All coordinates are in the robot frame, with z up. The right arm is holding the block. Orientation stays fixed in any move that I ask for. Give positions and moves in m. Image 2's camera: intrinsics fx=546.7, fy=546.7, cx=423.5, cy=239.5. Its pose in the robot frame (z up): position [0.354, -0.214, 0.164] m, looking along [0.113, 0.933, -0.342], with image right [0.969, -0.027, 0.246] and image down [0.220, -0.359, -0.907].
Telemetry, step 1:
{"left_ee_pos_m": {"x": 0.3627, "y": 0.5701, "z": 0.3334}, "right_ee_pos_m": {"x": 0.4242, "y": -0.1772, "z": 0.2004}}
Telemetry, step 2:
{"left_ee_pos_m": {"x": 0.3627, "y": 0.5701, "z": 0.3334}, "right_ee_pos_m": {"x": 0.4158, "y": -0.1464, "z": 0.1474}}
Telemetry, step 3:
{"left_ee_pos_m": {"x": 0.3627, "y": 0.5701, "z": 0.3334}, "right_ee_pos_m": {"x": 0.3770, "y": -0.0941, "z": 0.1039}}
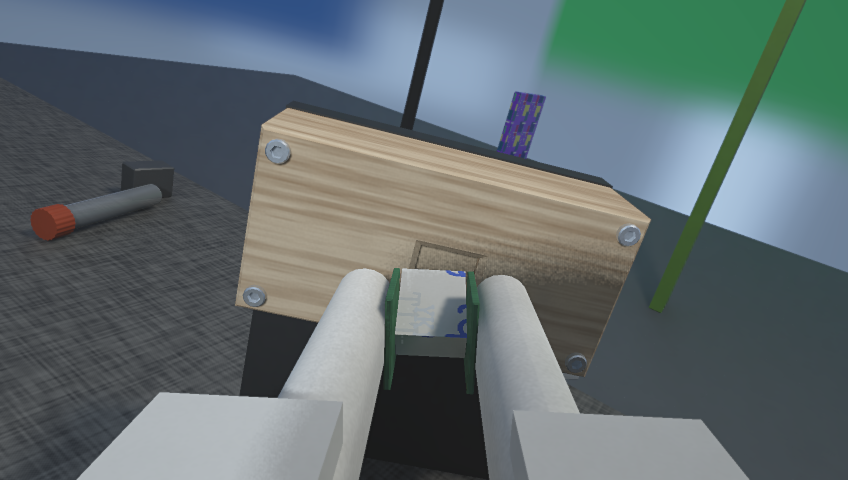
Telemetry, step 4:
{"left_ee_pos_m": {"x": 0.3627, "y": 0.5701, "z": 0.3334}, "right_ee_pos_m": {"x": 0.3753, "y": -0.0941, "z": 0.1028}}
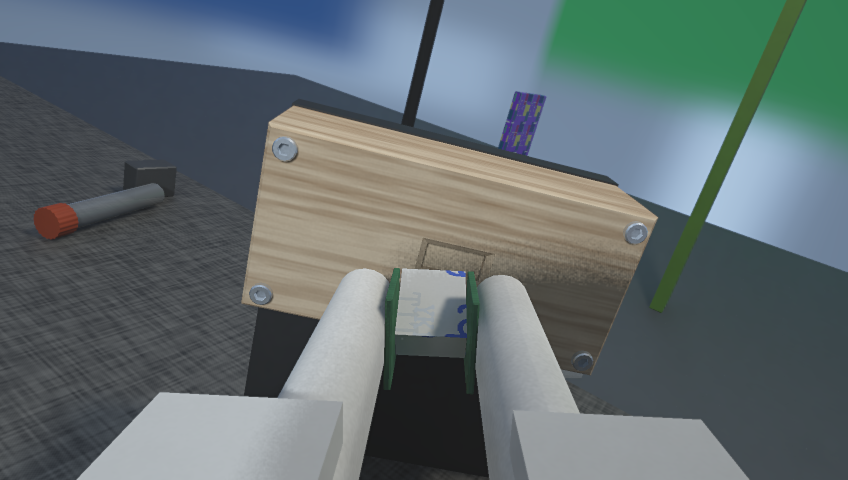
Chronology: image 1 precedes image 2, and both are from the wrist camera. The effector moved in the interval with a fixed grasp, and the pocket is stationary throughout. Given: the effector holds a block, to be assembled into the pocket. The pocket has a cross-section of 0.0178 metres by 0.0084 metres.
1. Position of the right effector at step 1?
{"x": 0.4242, "y": -0.1772, "z": 0.2004}
